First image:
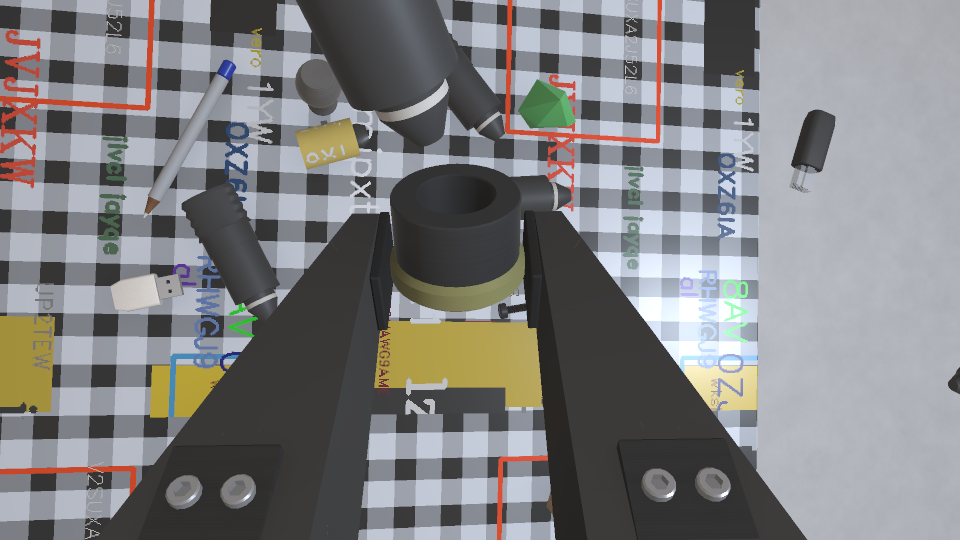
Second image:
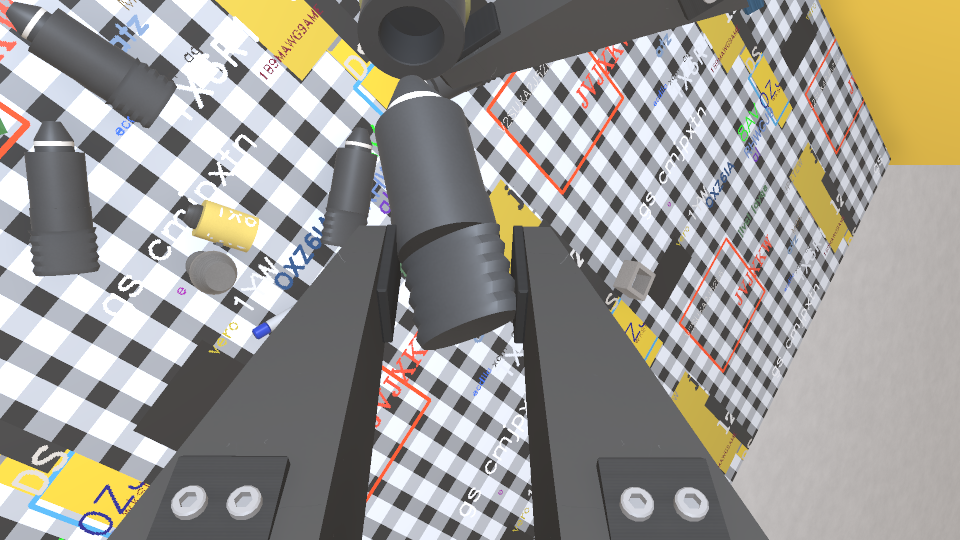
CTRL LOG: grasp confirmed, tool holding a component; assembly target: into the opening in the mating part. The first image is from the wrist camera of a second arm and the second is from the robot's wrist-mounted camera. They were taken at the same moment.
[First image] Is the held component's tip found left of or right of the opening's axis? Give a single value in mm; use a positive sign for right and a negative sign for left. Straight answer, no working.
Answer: -5.7
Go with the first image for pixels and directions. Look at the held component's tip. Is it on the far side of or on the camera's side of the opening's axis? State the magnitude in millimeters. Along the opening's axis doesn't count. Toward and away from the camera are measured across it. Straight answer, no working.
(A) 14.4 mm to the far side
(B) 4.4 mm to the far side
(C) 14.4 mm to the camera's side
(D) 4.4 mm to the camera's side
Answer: B
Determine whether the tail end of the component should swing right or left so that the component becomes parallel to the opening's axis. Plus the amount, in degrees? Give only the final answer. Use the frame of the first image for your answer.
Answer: 19 degrees right
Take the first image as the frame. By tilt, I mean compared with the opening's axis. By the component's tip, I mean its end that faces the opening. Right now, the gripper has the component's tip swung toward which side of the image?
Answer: Right
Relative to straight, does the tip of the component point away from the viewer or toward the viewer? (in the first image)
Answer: away
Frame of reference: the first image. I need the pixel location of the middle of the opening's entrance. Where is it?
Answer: [455, 193]
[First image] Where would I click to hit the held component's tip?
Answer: [429, 137]
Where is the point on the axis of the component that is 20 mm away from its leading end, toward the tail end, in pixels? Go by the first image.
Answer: [394, 59]
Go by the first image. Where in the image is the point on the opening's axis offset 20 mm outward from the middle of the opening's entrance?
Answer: [453, 114]
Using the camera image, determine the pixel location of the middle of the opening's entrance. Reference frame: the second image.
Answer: [411, 37]
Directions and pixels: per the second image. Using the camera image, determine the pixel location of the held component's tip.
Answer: [410, 84]
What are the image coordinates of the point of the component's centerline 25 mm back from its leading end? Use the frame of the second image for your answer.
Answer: [427, 154]
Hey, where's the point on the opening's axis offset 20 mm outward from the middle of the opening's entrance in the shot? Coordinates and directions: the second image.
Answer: [407, 78]
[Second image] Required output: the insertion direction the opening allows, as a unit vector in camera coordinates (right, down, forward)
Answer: [0.00, -0.79, 0.61]
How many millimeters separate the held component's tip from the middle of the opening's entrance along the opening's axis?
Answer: 12.7 mm
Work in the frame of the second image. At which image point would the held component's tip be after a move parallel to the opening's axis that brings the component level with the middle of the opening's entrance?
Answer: [412, 58]
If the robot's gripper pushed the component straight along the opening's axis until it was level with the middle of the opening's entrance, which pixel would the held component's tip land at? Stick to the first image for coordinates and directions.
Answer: [431, 185]
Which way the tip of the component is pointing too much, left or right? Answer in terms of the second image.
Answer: It points too much to the left.
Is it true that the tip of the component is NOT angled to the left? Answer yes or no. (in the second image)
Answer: no
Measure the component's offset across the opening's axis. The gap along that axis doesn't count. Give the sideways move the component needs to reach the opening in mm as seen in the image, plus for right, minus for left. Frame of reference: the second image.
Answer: -1.0 mm
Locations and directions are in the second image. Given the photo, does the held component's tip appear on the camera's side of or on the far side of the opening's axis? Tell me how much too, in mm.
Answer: 7.2 mm to the far side
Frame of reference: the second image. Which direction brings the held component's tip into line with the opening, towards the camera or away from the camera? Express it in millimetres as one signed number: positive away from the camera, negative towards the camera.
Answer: -7.2
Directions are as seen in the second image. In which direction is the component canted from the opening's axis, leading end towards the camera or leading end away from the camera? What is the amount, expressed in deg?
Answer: 12 degrees towards
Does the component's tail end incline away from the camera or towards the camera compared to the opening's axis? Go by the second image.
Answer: away
